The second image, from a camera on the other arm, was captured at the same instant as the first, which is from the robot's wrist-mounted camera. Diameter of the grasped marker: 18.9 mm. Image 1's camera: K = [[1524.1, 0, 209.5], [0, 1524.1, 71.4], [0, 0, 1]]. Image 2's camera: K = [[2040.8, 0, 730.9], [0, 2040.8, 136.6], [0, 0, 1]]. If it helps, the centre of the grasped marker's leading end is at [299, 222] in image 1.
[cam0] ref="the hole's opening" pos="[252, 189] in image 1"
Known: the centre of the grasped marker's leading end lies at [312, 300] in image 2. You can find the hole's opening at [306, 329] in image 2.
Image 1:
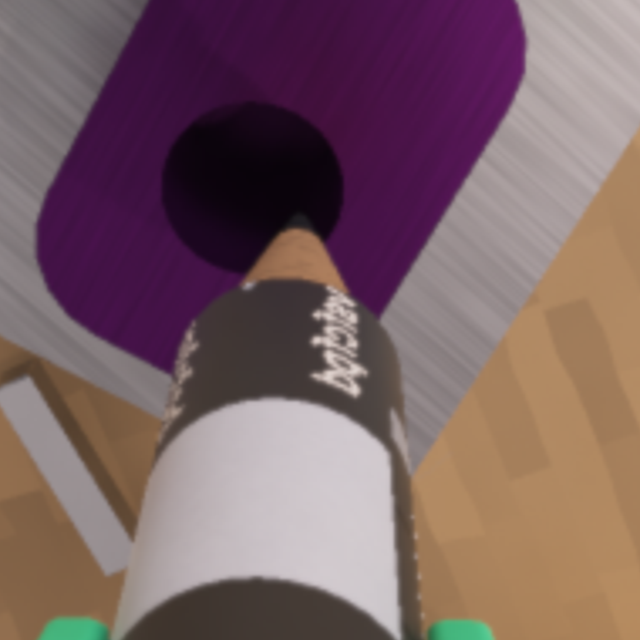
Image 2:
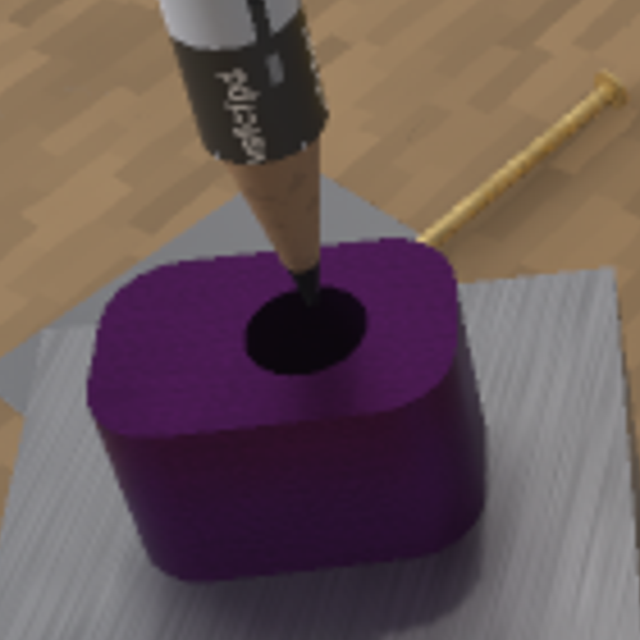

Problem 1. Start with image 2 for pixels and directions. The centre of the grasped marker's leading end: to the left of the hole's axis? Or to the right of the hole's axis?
Right
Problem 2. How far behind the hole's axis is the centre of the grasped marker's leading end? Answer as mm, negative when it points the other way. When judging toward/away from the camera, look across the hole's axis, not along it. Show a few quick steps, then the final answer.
Image 2: leading end at [312, 300], hole at [306, 329]
Image 1: leading end at [299, 222], hole at [252, 189]
Let g be the gap along the axis, d the offset away from image 2's camera, and s the offset to the right in image 2
s ≈ 2.2 mm
In image 2 it looks 4.1 mm out along the axis: 0.72 g + 0.69 d = 4.1
In image 1 it looks 5.6 mm across the axis (right is positive): 1.0 d - 0.1 s = 5.6
Solving: g = 0.1 mm, d = 5.8 mm
Answer: +5.8
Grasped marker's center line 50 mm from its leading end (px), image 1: [282, 460]
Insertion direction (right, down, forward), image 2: [0.06, 0.76, 0.65]
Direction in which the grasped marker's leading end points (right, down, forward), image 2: [0.06, 0.76, 0.65]
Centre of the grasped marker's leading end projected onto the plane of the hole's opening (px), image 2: [312, 301]
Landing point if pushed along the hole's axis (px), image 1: [299, 222]
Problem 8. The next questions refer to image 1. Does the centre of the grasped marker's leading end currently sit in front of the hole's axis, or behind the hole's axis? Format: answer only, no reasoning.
Behind
